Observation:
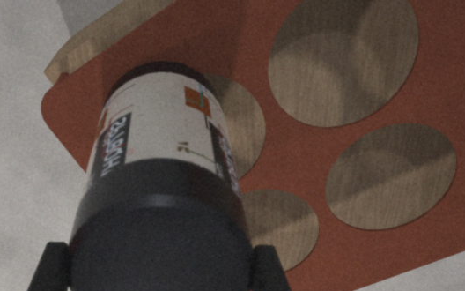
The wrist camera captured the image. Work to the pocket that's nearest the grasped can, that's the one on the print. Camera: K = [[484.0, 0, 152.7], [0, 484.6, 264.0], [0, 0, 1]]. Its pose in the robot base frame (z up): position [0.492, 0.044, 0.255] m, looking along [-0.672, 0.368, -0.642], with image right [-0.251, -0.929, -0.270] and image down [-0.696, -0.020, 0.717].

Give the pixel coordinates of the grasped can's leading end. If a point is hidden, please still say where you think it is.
[162, 121]
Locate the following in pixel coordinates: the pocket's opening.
[200, 138]
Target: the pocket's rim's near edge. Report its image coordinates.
[206, 73]
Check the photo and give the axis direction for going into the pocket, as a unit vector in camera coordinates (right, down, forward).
[0.07, -0.64, 0.76]
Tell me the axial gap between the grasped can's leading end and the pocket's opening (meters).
0.0030
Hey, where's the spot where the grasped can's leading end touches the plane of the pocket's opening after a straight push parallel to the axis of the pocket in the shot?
[162, 118]
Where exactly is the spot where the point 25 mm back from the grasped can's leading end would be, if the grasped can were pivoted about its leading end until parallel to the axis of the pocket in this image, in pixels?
[159, 148]
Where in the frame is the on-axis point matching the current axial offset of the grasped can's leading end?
[200, 141]
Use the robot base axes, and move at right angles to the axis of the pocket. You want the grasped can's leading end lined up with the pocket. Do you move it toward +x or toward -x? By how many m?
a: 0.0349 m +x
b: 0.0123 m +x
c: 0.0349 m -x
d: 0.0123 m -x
d
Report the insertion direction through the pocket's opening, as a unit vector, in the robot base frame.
[-0.08, 0.23, -0.97]
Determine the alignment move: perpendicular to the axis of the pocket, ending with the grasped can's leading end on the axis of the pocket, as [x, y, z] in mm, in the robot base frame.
[-12.3, -14.0, -2.3]
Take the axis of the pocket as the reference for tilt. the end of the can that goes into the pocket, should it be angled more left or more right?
right
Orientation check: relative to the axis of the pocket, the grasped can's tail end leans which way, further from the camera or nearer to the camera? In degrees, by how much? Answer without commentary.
0 deg
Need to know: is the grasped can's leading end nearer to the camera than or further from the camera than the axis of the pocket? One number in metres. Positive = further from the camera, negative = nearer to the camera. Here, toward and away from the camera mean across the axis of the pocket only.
-0.0083
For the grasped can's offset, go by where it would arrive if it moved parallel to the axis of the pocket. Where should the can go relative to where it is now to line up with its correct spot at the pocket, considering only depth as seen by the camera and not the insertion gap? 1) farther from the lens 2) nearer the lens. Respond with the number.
1
